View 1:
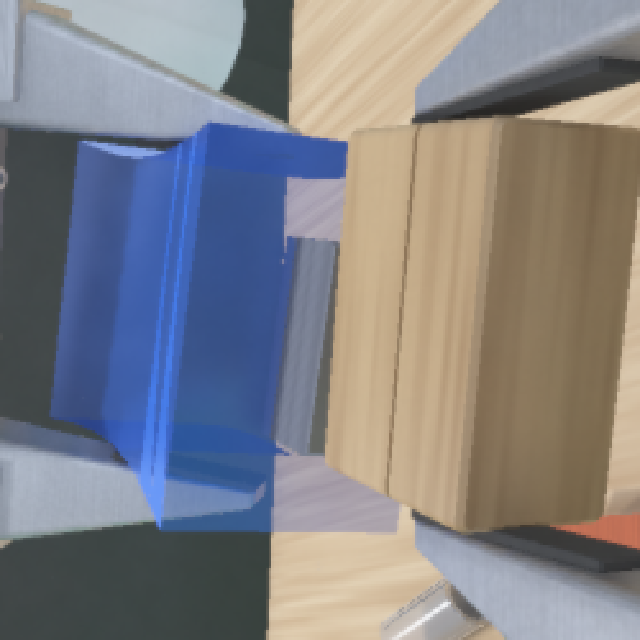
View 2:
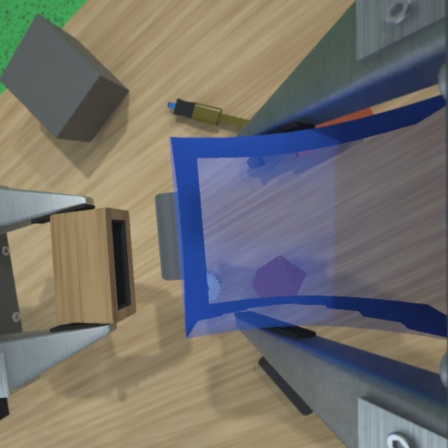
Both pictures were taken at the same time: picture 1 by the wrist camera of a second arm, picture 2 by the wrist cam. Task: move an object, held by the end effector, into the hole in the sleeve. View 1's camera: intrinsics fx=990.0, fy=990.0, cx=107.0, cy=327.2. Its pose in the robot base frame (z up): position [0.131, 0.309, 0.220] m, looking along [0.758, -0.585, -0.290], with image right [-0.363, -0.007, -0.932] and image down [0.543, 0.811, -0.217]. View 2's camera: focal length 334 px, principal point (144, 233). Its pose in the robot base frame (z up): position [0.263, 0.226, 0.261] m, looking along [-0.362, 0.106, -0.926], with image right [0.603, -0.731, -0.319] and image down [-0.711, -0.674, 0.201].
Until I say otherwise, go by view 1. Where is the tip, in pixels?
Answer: (347, 353)
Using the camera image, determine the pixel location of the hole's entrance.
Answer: (403, 303)
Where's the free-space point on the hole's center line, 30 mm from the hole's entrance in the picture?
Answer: (279, 280)
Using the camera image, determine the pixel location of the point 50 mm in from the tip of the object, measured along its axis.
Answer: (208, 307)
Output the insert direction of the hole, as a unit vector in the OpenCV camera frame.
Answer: [0.33, 0.13, -0.93]
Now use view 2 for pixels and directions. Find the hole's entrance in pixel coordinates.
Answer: (121, 263)
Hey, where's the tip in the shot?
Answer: (161, 236)
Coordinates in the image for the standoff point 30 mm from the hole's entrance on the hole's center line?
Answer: (202, 259)
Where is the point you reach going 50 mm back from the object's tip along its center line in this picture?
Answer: (319, 225)
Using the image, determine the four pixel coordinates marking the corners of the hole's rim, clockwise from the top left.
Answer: (112, 222), (124, 222), (129, 302), (119, 306)
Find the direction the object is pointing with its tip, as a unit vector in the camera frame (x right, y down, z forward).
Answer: [-0.93, 0.07, 0.35]
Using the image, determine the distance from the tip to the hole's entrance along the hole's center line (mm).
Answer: 15.2 mm
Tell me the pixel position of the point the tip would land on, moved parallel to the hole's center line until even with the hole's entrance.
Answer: (123, 239)
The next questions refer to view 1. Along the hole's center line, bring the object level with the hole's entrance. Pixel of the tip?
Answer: (417, 373)
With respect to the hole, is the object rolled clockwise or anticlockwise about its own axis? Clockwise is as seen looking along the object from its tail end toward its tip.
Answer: anticlockwise
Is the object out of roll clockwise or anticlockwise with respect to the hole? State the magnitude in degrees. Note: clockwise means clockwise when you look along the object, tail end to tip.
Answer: anticlockwise, 4 deg
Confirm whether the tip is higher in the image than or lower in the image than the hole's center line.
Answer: lower
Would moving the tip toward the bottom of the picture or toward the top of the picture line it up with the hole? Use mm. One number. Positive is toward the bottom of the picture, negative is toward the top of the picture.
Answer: -7.8
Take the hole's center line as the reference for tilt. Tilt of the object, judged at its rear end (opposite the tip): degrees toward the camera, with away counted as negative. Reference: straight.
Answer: -3°
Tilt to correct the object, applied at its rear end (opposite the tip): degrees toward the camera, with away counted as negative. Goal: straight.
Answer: 3°
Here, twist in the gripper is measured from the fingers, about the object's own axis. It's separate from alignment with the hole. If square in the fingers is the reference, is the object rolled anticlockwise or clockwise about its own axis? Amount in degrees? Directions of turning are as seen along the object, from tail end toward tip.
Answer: anticlockwise, 3 deg
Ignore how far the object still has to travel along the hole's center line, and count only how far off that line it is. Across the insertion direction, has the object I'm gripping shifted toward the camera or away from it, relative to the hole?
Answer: It has shifted away from the camera.
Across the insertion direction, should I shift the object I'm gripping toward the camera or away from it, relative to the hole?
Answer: I should shift it toward the camera.
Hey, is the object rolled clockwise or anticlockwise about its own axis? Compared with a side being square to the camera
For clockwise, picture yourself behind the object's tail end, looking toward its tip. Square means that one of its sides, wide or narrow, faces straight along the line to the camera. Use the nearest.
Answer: clockwise
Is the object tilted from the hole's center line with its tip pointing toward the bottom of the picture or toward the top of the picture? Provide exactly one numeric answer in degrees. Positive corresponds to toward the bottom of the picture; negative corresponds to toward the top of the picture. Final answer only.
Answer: 1
